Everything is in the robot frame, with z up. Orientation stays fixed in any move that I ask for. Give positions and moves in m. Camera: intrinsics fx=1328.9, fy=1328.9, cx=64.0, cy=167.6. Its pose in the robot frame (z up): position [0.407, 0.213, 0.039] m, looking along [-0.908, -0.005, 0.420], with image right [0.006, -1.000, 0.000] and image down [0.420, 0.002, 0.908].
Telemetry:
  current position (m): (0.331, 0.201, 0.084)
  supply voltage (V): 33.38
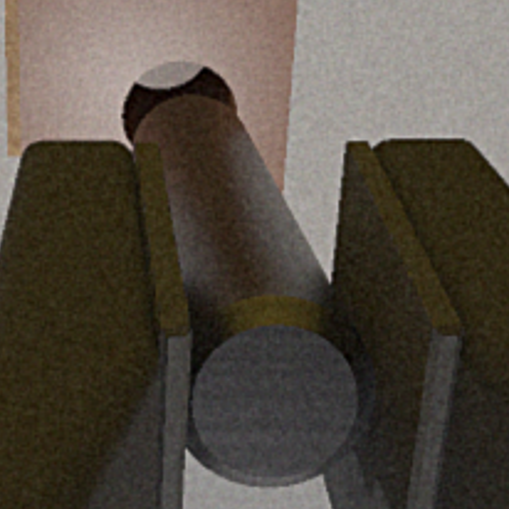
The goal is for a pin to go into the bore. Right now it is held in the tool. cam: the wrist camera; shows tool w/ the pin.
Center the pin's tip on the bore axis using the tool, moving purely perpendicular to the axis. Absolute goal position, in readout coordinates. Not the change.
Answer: (0.331, 0.201, 0.085)
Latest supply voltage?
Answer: 33.38 V
